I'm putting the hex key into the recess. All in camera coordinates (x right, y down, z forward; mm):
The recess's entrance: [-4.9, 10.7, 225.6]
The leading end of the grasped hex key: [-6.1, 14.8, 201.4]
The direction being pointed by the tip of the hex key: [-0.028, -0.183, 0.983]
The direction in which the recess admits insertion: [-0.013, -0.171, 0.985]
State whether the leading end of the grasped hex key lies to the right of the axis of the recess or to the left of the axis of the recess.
Left

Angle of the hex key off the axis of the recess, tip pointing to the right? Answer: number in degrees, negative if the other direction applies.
-1

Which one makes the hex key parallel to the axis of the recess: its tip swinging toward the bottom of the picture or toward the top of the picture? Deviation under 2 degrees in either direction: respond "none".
none
